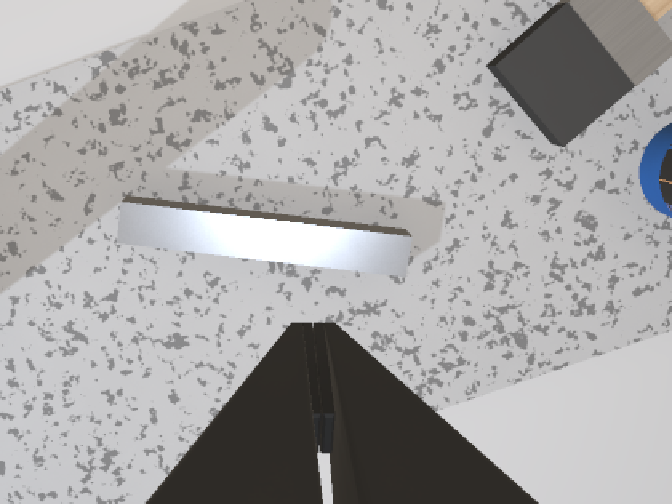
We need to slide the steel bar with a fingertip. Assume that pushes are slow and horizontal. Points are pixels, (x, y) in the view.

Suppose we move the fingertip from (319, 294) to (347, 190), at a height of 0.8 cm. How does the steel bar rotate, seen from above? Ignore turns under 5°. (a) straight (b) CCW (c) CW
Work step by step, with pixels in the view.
In the view, it goes mostly up.
The center of mass is at (265, 235).
The push's line passes right of the center of mass.
Pushing up, right of the center of mass, turns it counterclockwise.
Answer: b
